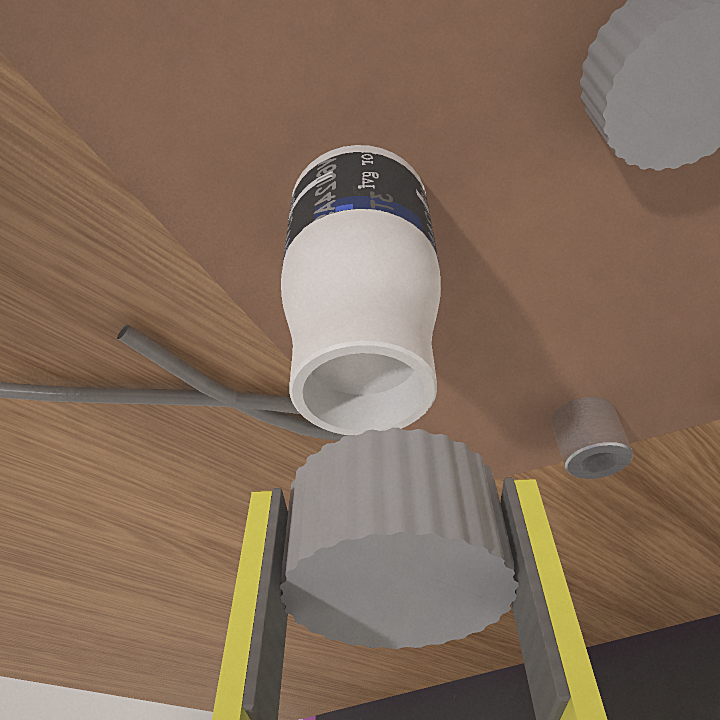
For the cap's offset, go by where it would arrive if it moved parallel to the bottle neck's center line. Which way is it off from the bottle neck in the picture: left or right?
Right
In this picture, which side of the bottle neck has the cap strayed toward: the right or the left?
It has strayed toward the right.
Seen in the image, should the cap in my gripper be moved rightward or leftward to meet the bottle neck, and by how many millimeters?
Leftward, 5 mm
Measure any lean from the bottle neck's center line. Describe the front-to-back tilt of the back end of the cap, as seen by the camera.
Leaning toward the camera
